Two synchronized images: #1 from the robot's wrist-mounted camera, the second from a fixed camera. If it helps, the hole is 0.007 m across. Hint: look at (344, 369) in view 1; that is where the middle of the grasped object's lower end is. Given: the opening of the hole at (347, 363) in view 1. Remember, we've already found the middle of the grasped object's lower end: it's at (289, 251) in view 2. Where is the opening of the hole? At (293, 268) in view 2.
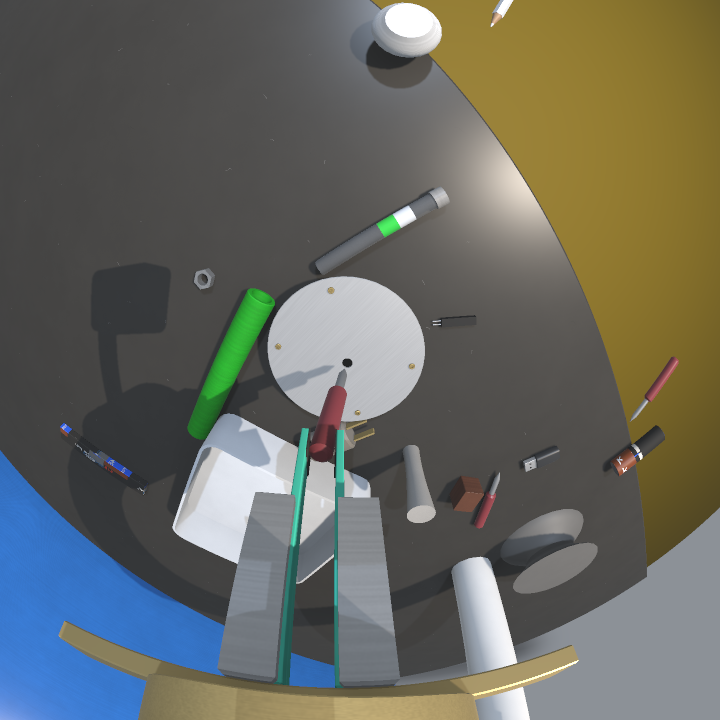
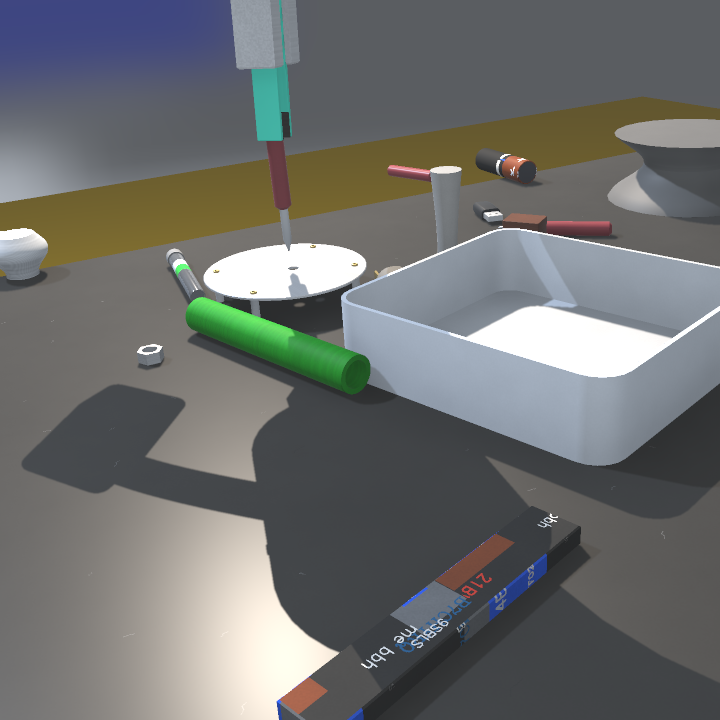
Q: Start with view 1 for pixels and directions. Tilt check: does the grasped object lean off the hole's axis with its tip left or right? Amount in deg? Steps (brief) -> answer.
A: Tip at (344, 369)
50 mm back along its center line: (331, 413)
If it were straight, that would be at (338, 414)
The difference has a component of 7.1 px left
At about 2.03 px/mm, that's 7.1 / 2.03 = 3.5 mm
Its tail end leans asin(3.5 / 50) = 4° that way, so its tip points right
=> 4° right
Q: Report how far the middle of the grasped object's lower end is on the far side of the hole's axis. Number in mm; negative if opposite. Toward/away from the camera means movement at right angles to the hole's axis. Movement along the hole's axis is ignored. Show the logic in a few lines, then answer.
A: View 1: tip at (344, 369), hole at (347, 363)
View 2: tip at (289, 251), hole at (293, 268)
Let g be the gap along the axis, d the offset away from view 1's camera, and s the offset to the right in view 1
s ≈ -1.3 mm
In view 1 it looks 4.0 mm out along the axis: 0.43 g + 0.9 d + 0.01 s = 4.0
In view 2 it looks 10.9 mm out along the axis: 0.95 g - 0.14 d + 0.29 s = 10.9
Solving: g = 11.7 mm, d = -1.1 mm
=> -1.1
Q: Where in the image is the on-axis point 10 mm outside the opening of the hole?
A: (346, 370)
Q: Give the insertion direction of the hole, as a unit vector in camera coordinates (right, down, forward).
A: [-0.01, -0.41, 0.91]
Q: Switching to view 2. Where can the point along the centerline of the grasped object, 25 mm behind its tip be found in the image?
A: (284, 213)
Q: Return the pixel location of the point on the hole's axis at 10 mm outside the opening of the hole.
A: (291, 253)
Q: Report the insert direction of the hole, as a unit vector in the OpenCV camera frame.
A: [0.06, 0.91, 0.42]
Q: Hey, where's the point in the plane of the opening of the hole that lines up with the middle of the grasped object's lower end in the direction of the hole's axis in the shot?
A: (290, 268)
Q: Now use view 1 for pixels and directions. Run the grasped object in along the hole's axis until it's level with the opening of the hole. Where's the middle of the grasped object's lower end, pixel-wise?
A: (345, 361)
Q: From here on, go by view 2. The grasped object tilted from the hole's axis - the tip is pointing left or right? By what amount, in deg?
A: 2° right
